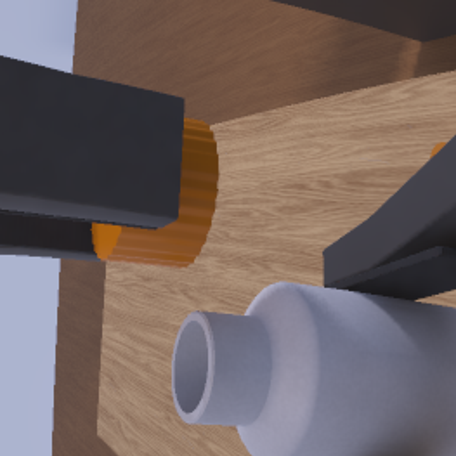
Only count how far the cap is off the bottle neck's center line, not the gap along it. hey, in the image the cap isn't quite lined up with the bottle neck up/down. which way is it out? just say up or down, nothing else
up
